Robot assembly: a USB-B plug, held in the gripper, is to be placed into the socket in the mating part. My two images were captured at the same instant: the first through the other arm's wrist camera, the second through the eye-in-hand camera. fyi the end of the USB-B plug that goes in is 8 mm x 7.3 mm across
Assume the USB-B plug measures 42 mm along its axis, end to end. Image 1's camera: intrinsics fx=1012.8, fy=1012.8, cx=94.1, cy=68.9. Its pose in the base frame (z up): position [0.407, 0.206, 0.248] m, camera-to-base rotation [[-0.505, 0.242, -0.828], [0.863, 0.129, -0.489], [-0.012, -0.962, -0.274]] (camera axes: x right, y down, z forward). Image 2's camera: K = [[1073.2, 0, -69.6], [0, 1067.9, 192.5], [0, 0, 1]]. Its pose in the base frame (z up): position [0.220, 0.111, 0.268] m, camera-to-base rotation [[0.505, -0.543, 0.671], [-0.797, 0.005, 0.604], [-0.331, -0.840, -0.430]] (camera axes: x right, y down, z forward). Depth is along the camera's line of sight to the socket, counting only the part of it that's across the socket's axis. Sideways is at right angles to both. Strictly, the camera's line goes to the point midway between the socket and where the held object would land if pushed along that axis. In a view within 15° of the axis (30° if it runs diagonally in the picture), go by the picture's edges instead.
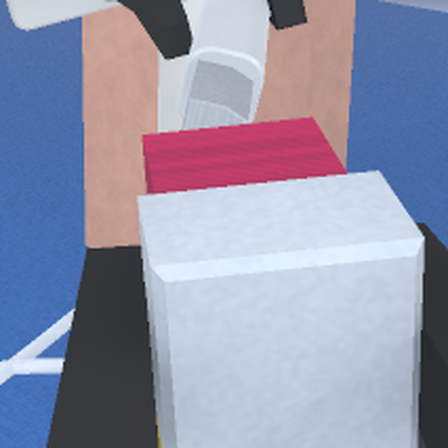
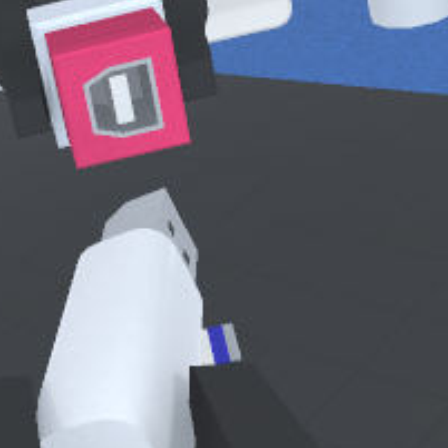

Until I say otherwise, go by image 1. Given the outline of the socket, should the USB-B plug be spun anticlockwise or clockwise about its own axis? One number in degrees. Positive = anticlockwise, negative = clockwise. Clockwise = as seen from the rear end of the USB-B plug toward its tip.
-15
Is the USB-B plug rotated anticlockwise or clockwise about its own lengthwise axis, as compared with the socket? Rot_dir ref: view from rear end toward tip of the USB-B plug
Anticlockwise
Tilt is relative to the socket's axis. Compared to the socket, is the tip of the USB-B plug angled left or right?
Left.
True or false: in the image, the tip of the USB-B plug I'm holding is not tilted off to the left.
False
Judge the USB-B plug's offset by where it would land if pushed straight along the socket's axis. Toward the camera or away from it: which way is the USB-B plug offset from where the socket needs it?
Away
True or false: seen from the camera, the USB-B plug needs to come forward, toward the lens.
True
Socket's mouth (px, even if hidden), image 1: [230, 202]
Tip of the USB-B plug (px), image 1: [212, 136]
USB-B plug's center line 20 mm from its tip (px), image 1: [224, 69]
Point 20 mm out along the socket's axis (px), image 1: [197, 112]
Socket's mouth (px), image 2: [122, 101]
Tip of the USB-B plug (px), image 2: [149, 230]
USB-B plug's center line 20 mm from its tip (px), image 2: [132, 327]
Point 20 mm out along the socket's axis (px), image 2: [149, 153]
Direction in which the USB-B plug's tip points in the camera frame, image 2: [0.25, -0.40, 0.88]
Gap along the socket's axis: 26.3 mm
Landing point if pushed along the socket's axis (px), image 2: [114, 149]
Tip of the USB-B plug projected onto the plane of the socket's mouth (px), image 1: [257, 258]
